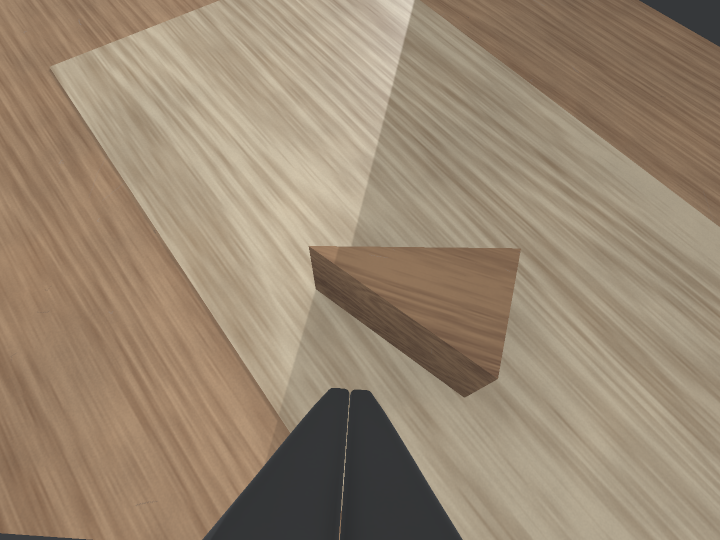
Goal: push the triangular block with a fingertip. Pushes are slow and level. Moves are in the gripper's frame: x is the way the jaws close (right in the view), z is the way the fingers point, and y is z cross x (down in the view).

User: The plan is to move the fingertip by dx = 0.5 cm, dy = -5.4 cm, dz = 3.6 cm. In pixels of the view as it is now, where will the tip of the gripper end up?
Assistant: (376, 225)

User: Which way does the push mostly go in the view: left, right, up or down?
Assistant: up

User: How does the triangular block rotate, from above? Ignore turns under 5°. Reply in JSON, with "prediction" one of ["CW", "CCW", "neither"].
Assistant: {"prediction": "CW"}

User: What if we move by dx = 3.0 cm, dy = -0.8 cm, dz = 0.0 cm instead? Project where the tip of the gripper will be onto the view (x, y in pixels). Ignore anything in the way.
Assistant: (452, 394)
